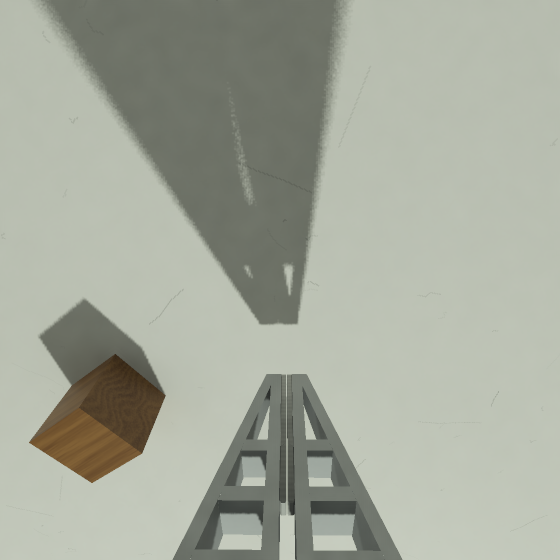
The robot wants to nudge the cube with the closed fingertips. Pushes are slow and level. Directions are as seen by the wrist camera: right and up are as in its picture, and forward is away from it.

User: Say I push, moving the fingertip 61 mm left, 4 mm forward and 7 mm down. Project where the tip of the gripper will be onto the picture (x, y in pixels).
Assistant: [76, 398]

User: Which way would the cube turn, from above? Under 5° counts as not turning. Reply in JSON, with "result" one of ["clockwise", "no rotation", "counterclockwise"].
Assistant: {"result": "counterclockwise"}
